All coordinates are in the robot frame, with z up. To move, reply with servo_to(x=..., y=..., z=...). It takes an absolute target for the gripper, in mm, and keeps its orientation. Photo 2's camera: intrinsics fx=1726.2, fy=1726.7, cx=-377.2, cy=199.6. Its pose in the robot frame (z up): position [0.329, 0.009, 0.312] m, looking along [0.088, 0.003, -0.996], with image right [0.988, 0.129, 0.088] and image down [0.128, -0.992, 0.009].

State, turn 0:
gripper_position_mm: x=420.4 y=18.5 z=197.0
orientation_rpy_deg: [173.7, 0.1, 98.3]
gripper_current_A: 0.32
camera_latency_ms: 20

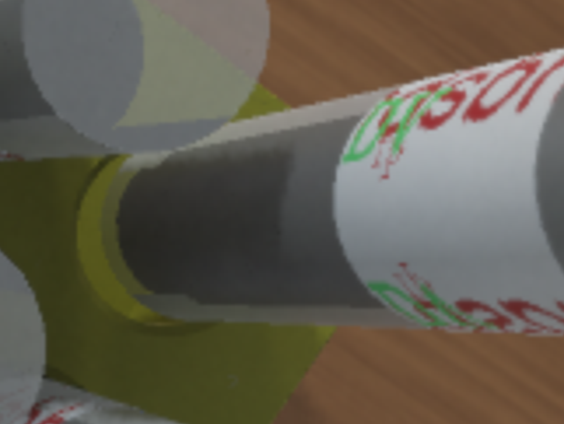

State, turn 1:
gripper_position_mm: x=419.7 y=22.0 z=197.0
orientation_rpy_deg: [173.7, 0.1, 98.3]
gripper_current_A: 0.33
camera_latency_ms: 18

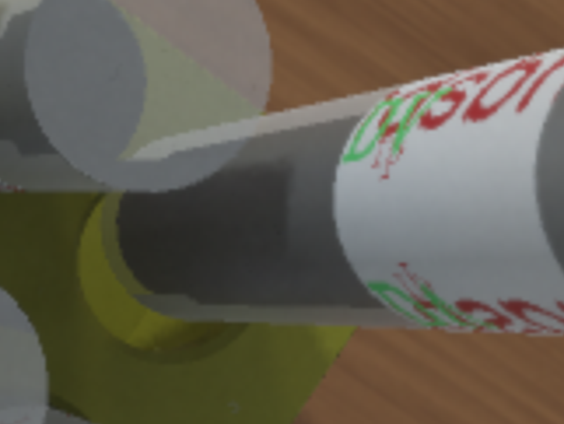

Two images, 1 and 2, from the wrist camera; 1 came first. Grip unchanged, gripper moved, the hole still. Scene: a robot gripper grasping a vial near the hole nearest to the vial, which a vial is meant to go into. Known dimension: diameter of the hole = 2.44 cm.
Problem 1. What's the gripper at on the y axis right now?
22.0 mm
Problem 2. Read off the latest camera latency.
18 ms
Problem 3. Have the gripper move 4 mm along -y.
servo_to(x=419.7, y=18.0, z=197.0)
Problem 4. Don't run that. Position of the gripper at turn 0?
x=420.4 y=18.5 z=197.0
